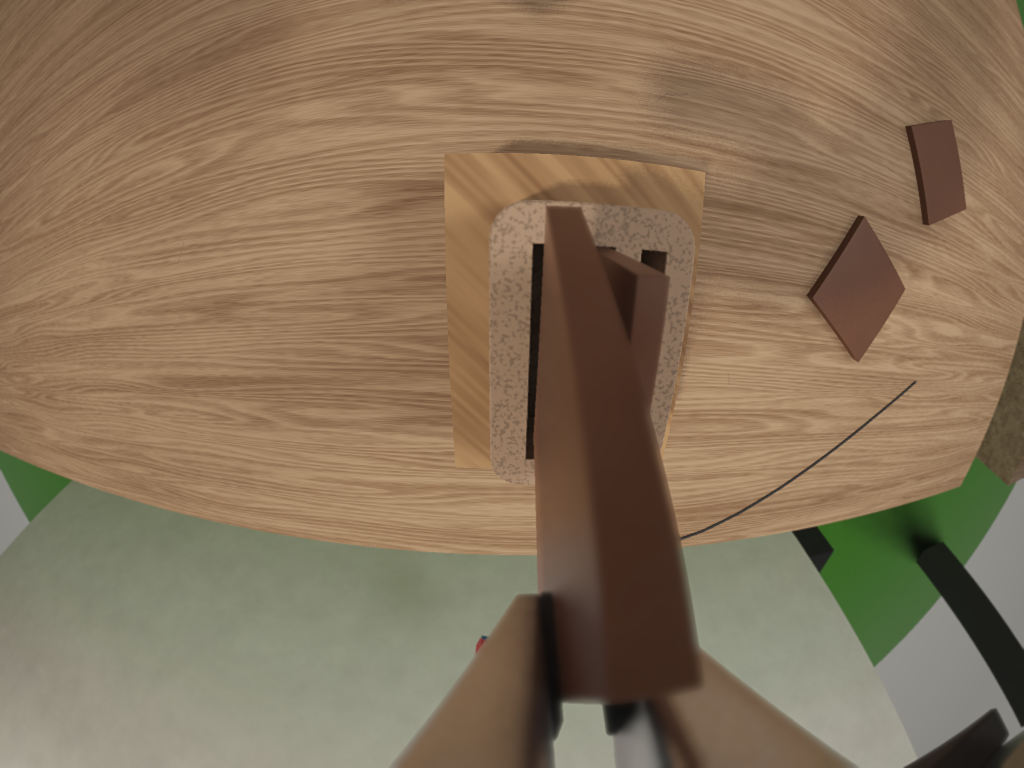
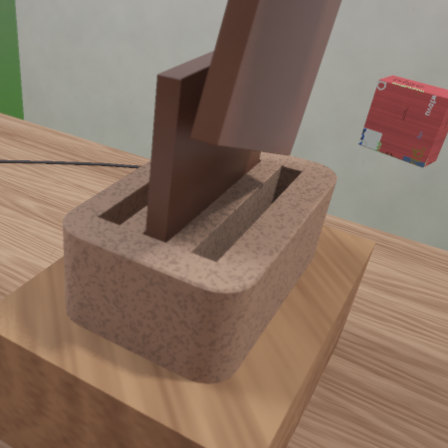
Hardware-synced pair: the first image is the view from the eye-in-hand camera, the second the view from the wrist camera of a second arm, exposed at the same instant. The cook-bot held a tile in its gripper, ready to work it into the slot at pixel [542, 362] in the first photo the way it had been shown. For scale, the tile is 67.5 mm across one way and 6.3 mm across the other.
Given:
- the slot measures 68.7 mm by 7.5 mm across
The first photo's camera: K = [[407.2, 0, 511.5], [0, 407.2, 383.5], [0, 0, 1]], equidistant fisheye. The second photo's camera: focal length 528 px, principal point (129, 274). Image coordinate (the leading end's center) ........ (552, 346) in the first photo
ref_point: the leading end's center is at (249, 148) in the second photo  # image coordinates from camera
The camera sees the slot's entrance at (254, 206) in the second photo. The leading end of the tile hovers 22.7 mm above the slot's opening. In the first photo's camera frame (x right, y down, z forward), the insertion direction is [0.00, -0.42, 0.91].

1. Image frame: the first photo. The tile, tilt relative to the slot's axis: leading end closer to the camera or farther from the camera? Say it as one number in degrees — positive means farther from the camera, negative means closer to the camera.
-20.2
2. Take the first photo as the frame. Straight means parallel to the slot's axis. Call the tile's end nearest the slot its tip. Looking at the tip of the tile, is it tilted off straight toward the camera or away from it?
Toward
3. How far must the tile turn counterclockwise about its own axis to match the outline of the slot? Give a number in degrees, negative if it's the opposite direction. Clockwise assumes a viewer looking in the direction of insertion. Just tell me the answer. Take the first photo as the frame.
-0.9
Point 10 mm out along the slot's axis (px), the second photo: (260, 176)
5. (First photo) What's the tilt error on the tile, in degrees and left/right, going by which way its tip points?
5.1° right
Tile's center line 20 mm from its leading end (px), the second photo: (274, 70)
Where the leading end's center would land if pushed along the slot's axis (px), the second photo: (235, 223)
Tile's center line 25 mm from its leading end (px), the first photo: (561, 434)
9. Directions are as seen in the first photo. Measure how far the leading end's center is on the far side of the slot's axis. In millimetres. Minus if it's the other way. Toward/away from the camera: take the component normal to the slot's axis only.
-12.6
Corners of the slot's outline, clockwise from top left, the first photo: (532, 243), (560, 244), (548, 459), (525, 459)
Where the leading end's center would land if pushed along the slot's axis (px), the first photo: (545, 319)
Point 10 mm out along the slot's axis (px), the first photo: (544, 376)
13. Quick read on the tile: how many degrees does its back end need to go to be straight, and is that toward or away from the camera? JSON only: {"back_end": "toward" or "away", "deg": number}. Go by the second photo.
{"back_end": "toward", "deg": 19.9}
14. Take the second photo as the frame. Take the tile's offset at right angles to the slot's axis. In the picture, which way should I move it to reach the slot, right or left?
right
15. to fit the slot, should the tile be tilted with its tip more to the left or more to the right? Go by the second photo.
right
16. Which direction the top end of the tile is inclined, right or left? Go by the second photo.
It is inclined to the right.
